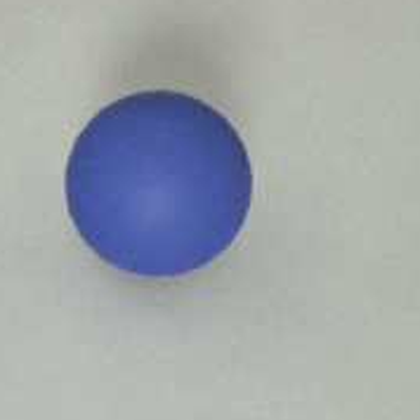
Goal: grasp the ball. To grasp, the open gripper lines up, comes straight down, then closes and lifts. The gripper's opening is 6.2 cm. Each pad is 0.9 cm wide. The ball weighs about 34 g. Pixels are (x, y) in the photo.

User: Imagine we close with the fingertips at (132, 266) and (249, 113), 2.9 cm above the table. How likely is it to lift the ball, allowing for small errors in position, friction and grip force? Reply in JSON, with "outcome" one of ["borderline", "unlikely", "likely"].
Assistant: {"outcome": "likely"}
